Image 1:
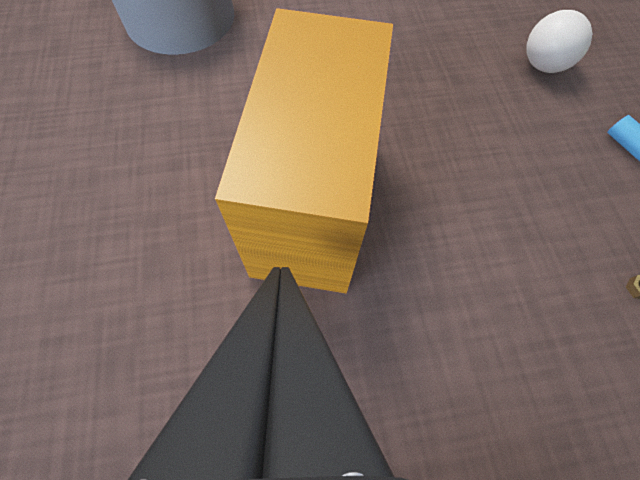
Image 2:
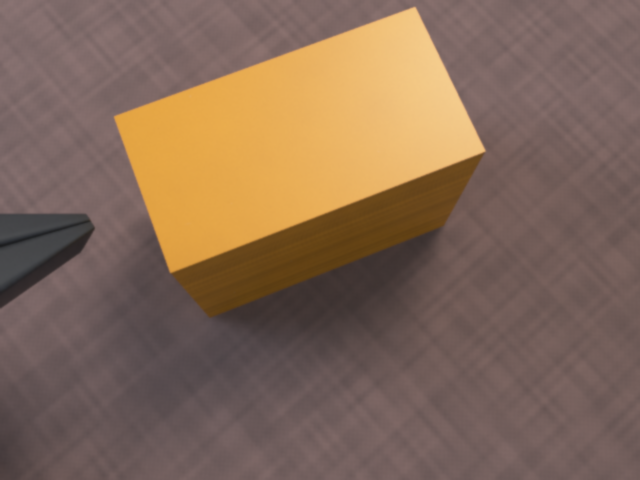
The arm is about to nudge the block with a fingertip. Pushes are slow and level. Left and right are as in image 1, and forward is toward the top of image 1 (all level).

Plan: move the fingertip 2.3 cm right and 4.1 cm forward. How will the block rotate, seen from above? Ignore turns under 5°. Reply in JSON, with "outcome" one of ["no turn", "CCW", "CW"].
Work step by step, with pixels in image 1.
The push goes from (281, 283) to (338, 194).
In image 1, it goes mostly up.
The center of mass is at (314, 162). Projected to the push's height, it's at (315, 124).
The push's line passes right of the center of mass.
Pushing up, right of the center of mass, turns it counterclockwise.
Answer: {"outcome": "CCW"}

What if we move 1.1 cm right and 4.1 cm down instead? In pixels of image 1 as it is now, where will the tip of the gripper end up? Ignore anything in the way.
(310, 309)

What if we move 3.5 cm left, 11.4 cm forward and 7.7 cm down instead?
(245, 161)

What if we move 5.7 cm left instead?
(136, 282)

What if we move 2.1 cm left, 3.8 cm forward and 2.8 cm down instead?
(247, 227)
